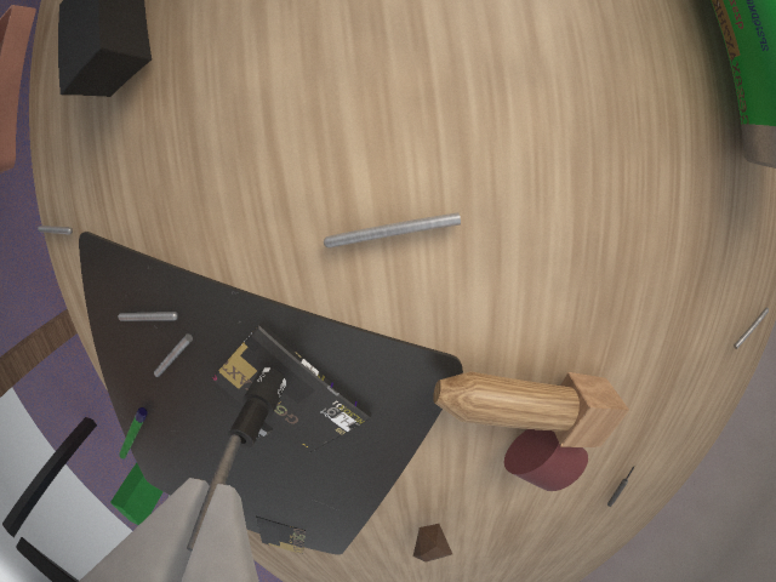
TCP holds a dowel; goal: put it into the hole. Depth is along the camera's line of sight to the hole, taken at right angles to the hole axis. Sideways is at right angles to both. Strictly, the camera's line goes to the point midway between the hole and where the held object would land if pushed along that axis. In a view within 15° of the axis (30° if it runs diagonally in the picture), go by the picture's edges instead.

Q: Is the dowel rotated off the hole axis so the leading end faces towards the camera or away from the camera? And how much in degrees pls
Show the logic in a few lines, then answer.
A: If it were straight, the dowel would be seen about 58° from end-on
It's seen about 55° from end-on
Its back end leans 58 - 55 = 3° towards the camera, so its leading end points away from the camera
Answer: Away, 3°
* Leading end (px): (237, 435)
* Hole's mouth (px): (240, 439)
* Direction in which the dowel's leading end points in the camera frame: [-0.04, -0.39, 0.92]

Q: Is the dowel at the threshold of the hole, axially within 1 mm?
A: Yes
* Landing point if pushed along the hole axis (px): (237, 435)
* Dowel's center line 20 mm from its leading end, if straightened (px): (217, 473)
